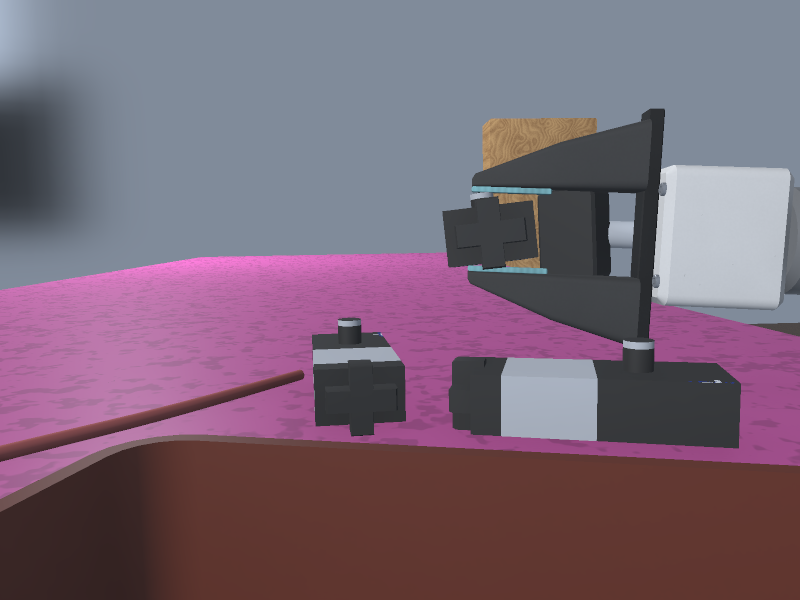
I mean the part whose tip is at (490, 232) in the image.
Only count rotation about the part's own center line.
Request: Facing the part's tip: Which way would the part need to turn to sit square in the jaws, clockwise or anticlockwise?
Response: clockwise

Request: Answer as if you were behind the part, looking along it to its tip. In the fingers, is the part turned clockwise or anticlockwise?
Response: clockwise
